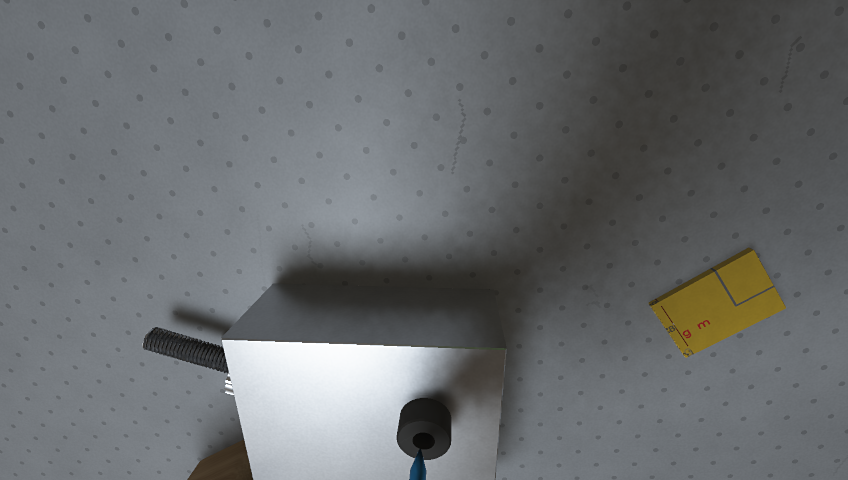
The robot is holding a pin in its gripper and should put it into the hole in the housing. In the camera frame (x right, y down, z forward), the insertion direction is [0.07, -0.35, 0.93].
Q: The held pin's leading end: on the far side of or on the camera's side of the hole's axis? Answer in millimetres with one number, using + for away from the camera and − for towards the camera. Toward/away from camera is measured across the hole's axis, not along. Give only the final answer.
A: 0
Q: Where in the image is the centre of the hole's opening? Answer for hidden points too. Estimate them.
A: [423, 441]
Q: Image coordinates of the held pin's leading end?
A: [420, 449]
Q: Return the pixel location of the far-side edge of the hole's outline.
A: [422, 449]
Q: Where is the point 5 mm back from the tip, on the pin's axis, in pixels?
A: [418, 468]
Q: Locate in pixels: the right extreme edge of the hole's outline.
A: [434, 442]
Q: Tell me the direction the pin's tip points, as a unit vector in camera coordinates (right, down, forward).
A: [0.07, -0.35, 0.93]
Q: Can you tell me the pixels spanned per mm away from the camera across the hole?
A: 2.9
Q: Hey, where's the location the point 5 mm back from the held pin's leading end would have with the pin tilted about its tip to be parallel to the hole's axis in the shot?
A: [418, 468]
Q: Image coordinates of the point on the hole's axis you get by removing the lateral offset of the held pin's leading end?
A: [423, 448]
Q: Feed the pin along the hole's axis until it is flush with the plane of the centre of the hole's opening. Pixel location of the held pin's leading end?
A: [420, 442]
